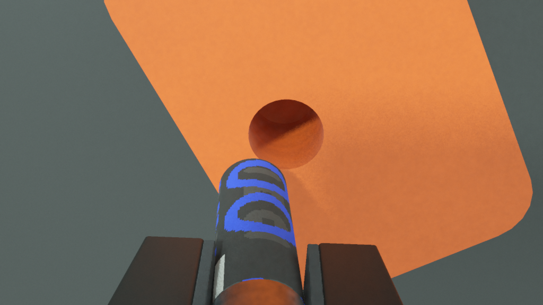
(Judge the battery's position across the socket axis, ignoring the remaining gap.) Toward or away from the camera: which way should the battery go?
Toward the camera

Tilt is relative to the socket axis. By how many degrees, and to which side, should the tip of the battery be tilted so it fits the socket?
3° to the right

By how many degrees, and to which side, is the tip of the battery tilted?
3° to the left

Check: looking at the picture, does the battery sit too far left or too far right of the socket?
Too far left

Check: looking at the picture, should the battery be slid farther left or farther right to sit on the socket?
Farther right
